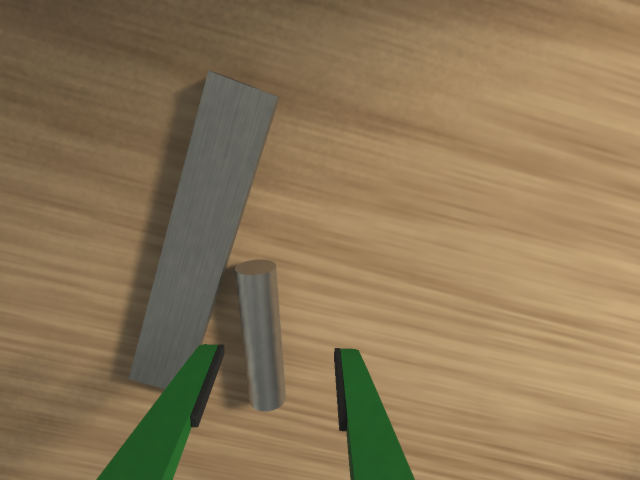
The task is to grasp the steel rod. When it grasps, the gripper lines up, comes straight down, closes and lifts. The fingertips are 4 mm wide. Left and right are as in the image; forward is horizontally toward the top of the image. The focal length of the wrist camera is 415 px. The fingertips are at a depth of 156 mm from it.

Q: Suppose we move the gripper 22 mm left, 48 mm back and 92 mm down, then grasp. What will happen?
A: It's held firmly, and lifts cleanly.

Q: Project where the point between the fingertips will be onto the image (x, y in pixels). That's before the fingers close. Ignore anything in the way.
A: (258, 333)

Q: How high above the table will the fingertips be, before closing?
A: 12 mm

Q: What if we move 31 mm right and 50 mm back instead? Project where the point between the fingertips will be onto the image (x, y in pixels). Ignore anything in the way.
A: (359, 454)

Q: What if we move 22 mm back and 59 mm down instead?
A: (290, 321)
